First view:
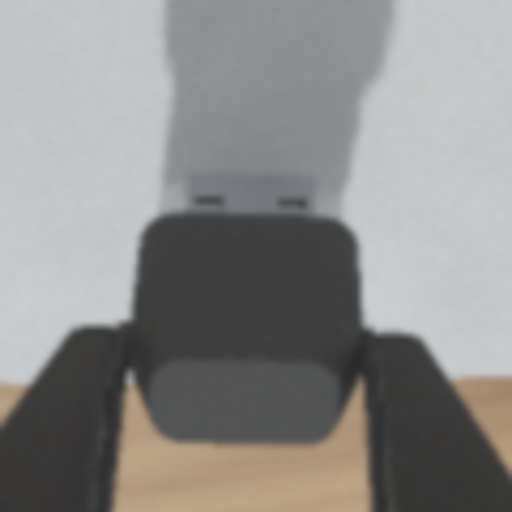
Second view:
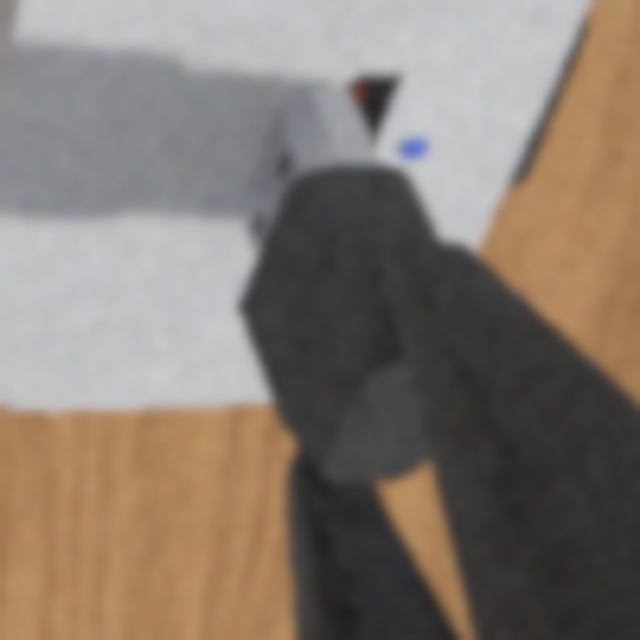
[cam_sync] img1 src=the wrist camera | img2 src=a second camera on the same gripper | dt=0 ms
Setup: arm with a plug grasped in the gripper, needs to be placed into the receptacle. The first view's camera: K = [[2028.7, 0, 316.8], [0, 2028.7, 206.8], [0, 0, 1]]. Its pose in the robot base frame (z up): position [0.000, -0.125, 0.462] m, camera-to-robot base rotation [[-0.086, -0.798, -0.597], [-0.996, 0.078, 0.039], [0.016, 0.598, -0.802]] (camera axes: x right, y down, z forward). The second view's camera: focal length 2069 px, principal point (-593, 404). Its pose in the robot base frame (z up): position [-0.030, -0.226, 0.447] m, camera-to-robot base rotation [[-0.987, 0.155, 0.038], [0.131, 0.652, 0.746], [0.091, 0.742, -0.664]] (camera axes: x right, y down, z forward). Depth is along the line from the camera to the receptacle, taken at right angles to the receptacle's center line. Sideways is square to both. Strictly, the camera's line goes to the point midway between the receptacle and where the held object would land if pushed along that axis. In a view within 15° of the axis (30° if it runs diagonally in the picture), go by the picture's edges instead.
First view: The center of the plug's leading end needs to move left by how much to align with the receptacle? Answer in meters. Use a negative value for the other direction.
-0.0004
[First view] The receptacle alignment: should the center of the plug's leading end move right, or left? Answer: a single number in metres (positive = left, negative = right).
-0.0004
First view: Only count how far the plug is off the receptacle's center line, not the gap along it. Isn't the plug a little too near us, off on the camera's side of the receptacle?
Yes
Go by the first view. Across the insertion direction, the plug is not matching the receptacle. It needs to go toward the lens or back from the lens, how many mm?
Back from the lens, 4.1 mm.
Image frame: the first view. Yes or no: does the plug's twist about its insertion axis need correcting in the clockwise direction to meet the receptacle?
No
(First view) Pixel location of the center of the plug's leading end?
(250, 198)
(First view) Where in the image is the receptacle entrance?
(255, 239)
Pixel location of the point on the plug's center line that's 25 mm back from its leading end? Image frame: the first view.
(245, 391)
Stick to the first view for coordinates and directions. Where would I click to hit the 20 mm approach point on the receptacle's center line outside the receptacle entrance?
(252, 392)
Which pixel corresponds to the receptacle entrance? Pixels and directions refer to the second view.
(340, 150)
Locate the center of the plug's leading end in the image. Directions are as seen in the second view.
(285, 158)
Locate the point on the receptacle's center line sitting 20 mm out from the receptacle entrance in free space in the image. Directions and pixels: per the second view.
(427, 344)
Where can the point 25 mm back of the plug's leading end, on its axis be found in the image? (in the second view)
(389, 409)
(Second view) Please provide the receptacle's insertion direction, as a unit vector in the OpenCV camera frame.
[0.00, -0.75, 0.66]
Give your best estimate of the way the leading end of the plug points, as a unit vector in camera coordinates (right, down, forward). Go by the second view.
[0.00, -0.75, 0.66]
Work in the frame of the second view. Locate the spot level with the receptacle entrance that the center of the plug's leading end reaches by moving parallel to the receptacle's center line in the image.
(283, 154)
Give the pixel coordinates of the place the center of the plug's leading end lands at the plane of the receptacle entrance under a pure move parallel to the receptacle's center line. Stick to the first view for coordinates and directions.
(251, 195)
